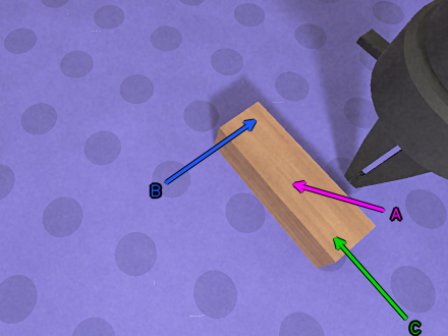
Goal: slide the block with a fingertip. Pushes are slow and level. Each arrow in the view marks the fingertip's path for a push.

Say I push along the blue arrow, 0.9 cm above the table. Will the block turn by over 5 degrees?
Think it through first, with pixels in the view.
The push goes from (166, 182) to (253, 121).
In the view, it goes mostly right.
The center of mass is at (286, 181). Projected to the push's height, it's at (283, 184).
The push's line passes above the center of mass.
Pushing right, above the center of mass, turns it clockwise.
Answer: Yes
